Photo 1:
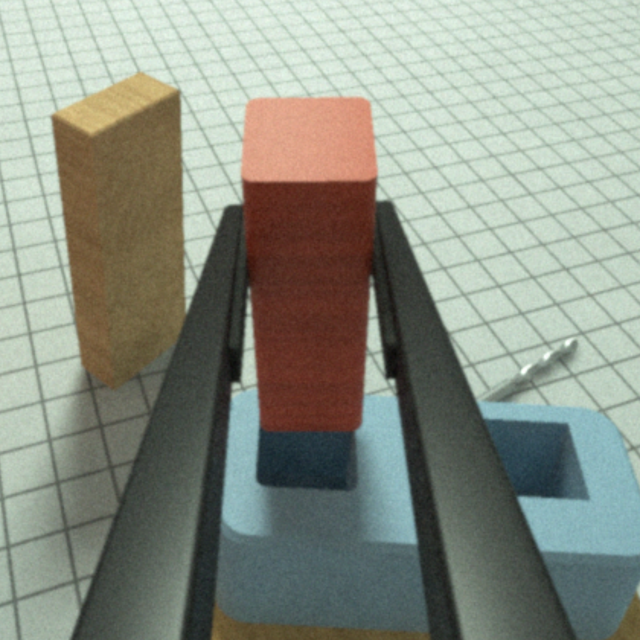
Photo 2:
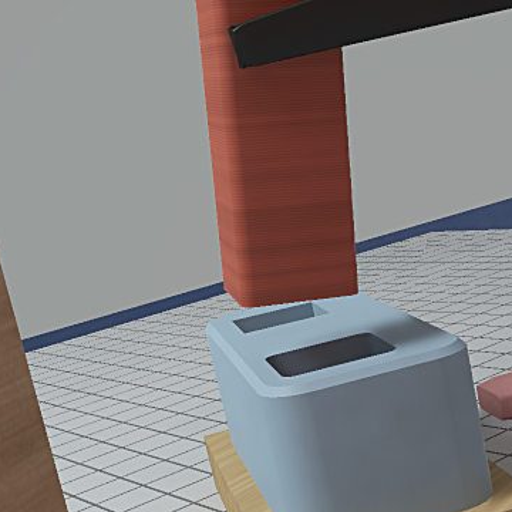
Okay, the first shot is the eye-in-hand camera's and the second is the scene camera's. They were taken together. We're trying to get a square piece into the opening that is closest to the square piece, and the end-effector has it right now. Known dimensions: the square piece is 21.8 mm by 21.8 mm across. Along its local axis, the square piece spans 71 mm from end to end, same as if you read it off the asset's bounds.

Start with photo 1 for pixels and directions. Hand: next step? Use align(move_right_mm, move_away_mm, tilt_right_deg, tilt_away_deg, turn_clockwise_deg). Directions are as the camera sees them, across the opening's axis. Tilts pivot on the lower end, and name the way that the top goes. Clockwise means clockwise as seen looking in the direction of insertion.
align(0.5, -4.9, 3, 7, 1)
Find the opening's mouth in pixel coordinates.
[307, 445]
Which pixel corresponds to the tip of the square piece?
[310, 386]
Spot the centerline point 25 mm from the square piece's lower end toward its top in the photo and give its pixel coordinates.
[310, 314]
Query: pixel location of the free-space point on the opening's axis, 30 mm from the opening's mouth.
[316, 351]
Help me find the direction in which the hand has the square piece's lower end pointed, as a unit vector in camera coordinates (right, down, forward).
[0.02, 0.76, 0.64]
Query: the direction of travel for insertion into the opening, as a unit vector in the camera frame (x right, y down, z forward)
[-0.05, 0.83, 0.55]
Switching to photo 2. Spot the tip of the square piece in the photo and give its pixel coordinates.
[289, 290]
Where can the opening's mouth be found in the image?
[328, 353]
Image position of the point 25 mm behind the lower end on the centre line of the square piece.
[278, 157]
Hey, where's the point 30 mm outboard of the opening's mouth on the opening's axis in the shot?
[296, 200]
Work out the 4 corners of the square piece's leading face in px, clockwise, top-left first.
[222, 287], [330, 274], [361, 294], [243, 308]
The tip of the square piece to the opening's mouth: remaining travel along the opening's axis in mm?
13.7 mm
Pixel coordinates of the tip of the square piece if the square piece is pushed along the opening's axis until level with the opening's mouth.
[304, 359]
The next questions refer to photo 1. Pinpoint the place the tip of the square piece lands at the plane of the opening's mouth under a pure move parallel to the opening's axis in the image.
[306, 426]
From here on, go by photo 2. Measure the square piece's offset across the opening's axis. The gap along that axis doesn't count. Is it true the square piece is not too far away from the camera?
Yes
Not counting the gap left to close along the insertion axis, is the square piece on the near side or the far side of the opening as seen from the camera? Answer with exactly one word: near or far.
near
